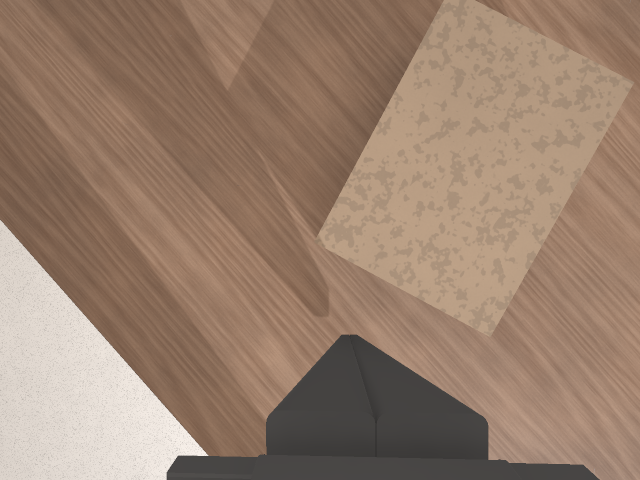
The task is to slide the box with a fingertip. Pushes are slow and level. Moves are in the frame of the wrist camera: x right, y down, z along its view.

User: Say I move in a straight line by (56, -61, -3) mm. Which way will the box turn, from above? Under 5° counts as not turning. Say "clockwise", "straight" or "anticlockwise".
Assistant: anticlockwise
